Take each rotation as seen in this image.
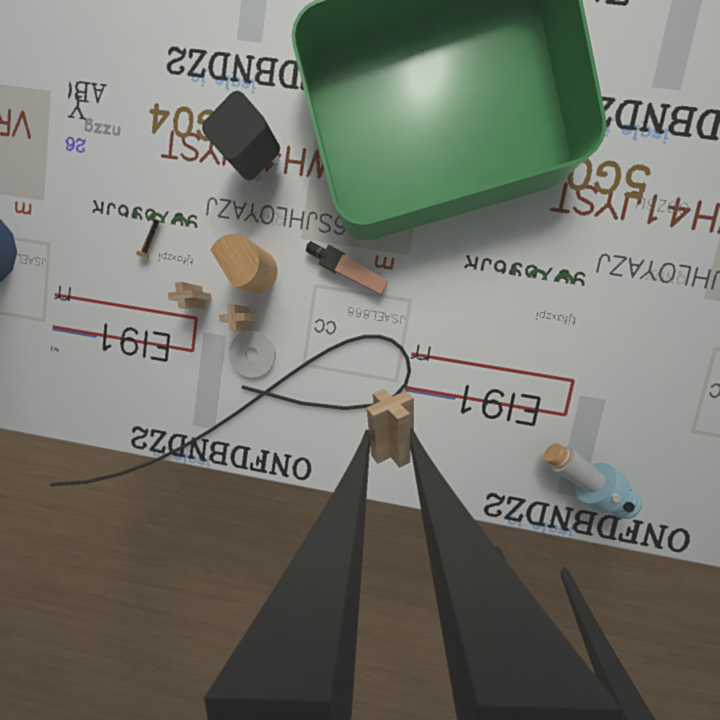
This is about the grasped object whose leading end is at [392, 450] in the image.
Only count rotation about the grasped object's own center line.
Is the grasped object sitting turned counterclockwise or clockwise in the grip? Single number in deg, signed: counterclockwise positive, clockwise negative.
+30

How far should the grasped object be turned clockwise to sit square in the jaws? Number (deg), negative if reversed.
+30
